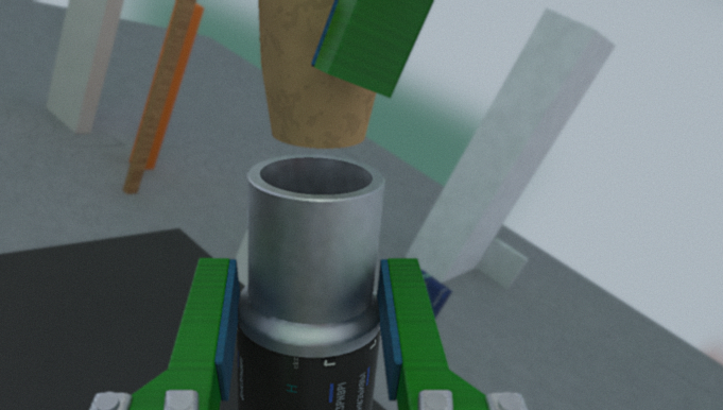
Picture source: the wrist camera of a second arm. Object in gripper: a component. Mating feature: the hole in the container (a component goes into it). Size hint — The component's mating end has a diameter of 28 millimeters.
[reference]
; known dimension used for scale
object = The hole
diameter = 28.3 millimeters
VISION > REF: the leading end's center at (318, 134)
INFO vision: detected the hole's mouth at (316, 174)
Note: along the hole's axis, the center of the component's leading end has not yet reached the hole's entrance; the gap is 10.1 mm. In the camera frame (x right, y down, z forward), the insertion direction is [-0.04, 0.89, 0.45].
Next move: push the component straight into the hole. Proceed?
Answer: Yes. It's lined up and straight, so push it straight in.

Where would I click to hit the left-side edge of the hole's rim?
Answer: (260, 171)

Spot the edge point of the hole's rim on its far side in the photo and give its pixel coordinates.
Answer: (317, 157)

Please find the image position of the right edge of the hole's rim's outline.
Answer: (372, 177)

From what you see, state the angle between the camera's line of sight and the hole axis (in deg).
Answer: 71 degrees

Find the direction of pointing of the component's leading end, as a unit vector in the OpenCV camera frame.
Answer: [-0.04, 0.89, 0.45]

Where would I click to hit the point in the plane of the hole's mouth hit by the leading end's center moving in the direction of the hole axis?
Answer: (316, 174)
